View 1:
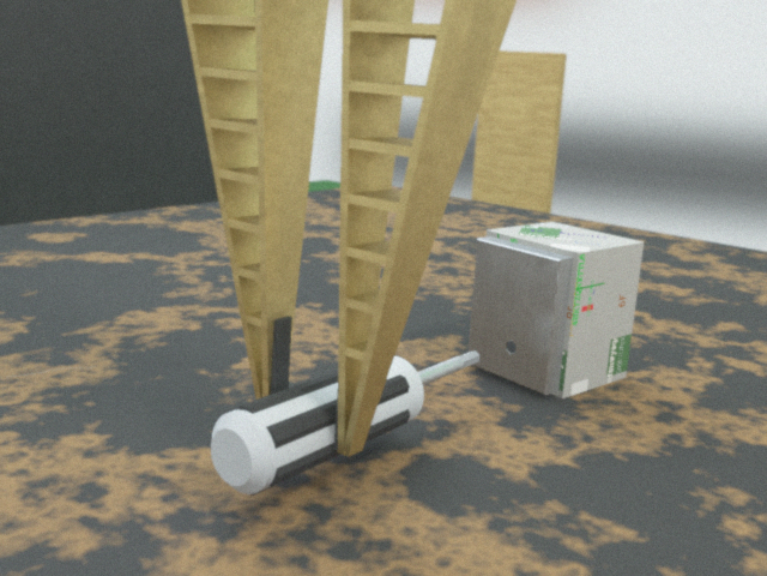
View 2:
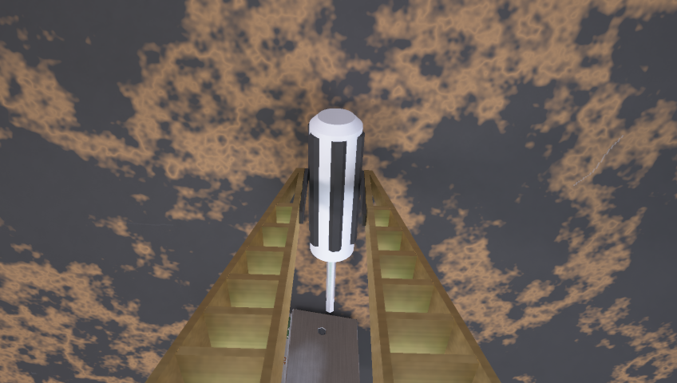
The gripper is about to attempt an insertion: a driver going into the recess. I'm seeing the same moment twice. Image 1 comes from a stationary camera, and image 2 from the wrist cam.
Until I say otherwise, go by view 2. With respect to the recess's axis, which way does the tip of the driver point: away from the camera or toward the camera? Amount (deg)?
away, 5 degrees

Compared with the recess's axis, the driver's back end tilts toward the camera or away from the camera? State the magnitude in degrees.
toward, 5 degrees

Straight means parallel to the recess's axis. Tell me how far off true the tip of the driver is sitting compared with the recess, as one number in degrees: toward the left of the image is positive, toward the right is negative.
-12°

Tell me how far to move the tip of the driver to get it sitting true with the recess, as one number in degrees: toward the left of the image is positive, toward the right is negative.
12°

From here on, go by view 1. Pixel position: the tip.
(474, 356)

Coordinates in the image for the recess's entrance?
(510, 347)

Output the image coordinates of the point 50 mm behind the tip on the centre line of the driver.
(382, 394)

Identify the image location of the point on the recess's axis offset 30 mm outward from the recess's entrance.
(448, 363)

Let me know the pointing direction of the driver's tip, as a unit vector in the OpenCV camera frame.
[0.61, -0.15, 0.78]

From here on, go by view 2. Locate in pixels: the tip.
(329, 309)

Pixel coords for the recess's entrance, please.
(321, 331)

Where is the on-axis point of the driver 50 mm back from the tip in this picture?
(332, 236)

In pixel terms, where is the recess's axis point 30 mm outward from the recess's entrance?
(335, 293)

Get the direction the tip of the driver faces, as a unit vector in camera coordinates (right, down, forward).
[-0.03, 0.81, 0.58]

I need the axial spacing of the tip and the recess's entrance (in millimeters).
18 mm

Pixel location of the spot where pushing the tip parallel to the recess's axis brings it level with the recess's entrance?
(321, 331)

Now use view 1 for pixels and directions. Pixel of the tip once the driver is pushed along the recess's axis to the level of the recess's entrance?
(510, 347)

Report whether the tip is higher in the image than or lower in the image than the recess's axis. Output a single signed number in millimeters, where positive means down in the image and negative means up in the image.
0

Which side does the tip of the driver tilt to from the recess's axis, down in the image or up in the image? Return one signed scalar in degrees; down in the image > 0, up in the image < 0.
-4
